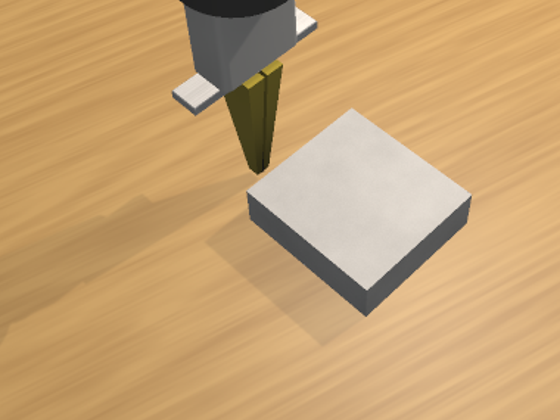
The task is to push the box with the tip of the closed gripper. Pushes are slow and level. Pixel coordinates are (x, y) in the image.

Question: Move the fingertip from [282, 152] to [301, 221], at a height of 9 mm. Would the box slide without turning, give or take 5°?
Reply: No

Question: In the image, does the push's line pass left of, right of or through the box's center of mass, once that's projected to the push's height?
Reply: Left of it

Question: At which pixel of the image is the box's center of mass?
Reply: [358, 207]

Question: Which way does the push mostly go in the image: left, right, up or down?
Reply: down
